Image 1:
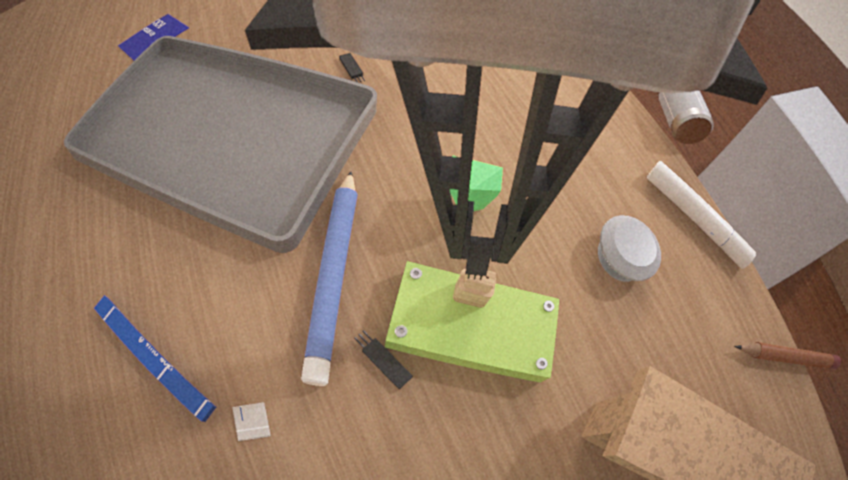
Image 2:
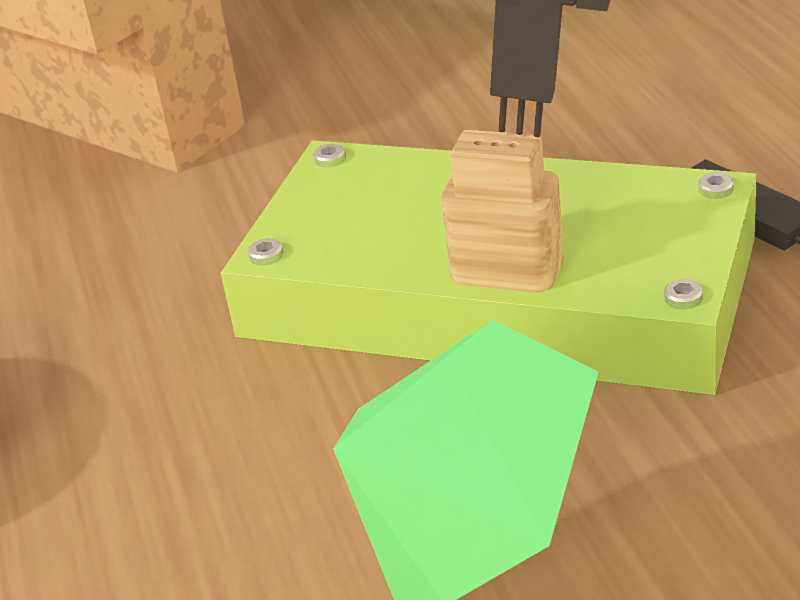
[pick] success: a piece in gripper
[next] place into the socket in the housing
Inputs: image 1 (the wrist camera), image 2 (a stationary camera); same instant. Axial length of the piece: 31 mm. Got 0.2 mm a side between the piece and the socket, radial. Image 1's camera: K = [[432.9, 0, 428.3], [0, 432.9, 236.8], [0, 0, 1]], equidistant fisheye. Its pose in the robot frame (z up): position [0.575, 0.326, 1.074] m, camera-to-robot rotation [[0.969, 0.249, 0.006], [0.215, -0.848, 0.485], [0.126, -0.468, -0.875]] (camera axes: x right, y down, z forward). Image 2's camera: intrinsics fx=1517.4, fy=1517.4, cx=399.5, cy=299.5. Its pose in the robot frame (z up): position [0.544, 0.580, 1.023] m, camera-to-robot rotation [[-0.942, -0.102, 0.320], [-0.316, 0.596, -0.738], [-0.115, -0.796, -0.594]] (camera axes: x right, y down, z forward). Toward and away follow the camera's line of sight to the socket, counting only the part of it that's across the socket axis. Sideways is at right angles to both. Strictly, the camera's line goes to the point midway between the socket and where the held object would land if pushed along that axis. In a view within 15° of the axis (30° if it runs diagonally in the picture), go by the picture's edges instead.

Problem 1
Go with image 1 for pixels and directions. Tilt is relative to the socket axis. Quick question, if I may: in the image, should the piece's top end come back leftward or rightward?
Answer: It should come back 8° rightward.

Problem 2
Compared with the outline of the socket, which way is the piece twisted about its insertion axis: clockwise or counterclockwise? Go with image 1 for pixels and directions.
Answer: It's twisted counterclockwise.

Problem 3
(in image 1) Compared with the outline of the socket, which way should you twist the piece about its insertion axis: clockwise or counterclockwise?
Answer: Twist it clockwise.

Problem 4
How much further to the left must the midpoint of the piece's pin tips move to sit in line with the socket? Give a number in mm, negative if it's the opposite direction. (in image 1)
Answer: -2.0

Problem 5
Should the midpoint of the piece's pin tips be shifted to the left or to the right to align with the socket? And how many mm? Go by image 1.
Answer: 2.0 mm right

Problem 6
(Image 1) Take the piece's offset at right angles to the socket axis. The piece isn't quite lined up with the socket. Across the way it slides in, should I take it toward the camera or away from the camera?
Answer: away

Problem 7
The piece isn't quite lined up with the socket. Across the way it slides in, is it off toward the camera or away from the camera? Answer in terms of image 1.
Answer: toward

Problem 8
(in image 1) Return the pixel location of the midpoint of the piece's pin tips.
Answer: (474, 278)

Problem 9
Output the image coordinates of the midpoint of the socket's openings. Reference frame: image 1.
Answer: (481, 276)

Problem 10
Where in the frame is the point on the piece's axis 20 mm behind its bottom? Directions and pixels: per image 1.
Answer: (478, 255)

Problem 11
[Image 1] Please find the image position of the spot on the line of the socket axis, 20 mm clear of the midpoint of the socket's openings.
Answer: (493, 255)

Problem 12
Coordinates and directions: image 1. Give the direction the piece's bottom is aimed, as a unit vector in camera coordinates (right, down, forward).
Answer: [0.01, 0.51, 0.86]

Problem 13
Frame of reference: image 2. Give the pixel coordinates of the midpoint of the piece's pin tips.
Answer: (519, 132)

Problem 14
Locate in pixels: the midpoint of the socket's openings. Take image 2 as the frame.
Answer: (495, 143)

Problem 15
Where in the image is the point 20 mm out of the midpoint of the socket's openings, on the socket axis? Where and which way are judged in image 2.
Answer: (484, 15)

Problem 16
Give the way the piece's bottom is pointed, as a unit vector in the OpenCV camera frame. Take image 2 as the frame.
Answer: [-0.01, 0.76, 0.65]

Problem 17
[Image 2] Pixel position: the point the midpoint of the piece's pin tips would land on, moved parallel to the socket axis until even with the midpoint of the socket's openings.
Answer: (519, 136)

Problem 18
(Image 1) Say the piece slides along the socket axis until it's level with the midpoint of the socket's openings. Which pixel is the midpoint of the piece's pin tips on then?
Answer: (474, 279)

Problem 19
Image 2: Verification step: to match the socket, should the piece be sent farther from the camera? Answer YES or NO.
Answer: NO

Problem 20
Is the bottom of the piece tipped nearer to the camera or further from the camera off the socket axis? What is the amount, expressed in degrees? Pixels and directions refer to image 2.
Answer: 3 deg further

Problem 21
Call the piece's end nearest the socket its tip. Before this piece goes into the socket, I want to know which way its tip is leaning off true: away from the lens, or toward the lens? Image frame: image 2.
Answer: Away from the lens
